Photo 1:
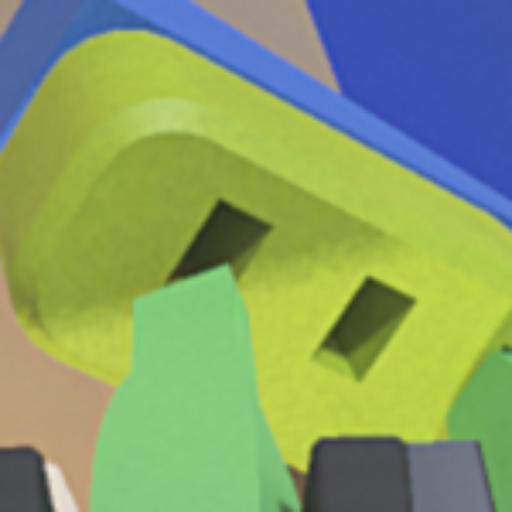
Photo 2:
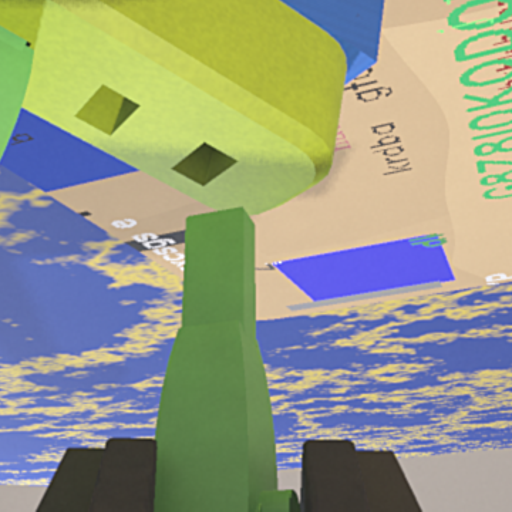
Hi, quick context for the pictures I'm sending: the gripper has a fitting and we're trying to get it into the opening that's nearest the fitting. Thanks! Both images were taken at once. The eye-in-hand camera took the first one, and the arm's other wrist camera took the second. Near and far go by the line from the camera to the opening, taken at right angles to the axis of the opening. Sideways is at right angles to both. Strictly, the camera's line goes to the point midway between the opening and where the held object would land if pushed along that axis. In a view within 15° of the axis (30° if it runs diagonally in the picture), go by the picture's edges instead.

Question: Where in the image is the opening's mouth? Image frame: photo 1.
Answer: [217, 257]

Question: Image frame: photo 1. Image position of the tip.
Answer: [190, 304]

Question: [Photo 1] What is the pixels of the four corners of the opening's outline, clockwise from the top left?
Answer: [219, 197], [274, 226], [216, 314], [161, 288]

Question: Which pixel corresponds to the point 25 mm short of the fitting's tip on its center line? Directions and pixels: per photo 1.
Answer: [200, 486]

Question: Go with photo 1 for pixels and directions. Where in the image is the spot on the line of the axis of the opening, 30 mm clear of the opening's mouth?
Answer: [333, 471]

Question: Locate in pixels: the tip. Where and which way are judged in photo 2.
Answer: [220, 218]

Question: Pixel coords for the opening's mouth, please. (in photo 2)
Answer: [203, 165]

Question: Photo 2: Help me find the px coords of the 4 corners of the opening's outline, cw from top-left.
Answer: [170, 168], [204, 141], [238, 161], [203, 186]

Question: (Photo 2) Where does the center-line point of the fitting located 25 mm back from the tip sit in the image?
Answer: [217, 443]

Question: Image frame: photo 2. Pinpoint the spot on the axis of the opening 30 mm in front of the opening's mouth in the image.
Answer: [138, 407]

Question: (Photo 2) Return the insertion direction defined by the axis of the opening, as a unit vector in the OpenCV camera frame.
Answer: [0.20, -0.80, 0.57]

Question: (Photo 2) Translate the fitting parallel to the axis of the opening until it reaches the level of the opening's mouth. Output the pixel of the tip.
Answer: [232, 170]

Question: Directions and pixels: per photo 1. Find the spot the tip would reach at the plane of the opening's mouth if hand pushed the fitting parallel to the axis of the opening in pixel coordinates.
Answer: [170, 262]

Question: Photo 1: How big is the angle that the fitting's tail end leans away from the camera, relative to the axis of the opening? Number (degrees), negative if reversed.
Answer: -7

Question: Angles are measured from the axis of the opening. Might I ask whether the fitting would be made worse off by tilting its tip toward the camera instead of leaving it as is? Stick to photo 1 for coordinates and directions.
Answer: No

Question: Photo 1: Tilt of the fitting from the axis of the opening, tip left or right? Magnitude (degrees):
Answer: right, 9°

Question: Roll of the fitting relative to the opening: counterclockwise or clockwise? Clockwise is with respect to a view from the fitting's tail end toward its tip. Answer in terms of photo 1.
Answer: clockwise

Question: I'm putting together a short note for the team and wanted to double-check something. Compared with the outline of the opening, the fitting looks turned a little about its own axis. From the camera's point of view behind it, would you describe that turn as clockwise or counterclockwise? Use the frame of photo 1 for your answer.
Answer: Clockwise
